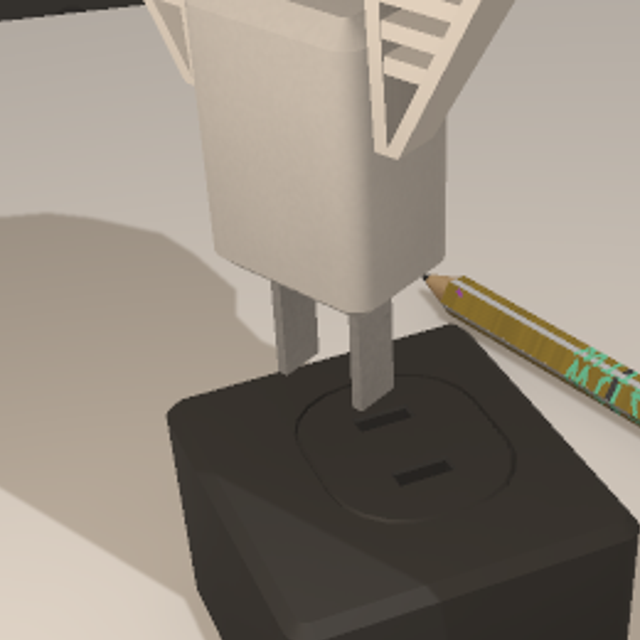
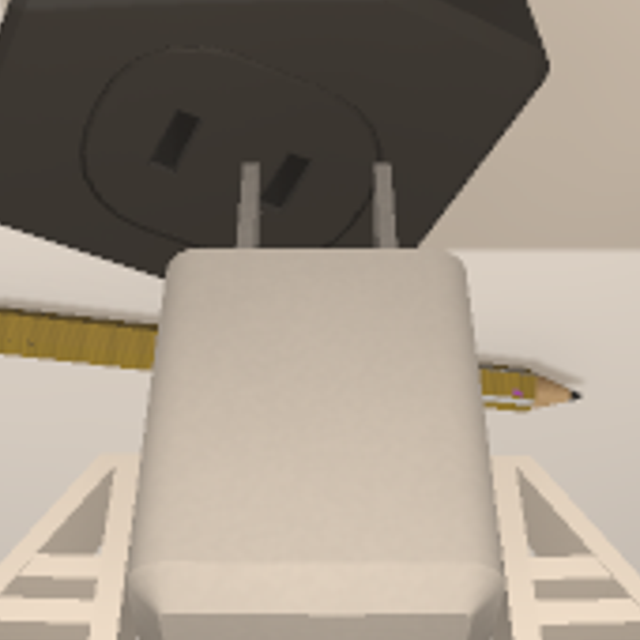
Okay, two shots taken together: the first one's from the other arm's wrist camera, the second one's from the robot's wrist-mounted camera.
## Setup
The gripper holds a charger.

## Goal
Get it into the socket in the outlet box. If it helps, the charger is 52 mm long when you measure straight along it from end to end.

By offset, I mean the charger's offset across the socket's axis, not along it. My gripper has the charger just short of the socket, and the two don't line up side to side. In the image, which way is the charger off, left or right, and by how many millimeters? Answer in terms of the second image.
Right, 8.7 mm
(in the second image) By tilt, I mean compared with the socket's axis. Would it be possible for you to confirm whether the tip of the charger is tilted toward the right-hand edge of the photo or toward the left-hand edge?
It is tilted toward the right-hand edge.
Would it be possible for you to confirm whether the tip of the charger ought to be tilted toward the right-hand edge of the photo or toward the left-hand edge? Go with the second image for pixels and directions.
It ought to be tilted toward the left-hand edge.
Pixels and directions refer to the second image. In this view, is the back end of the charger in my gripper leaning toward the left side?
Yes
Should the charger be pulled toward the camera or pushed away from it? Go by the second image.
pushed
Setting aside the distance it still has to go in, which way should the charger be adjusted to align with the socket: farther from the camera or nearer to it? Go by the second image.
Farther
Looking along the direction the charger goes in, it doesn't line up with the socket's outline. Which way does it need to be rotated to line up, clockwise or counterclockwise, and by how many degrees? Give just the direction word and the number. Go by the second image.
clockwise 27
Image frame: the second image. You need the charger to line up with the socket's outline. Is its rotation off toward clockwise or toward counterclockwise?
It's off toward counterclockwise.
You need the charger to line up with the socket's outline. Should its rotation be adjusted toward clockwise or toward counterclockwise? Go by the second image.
It should be adjusted toward clockwise.
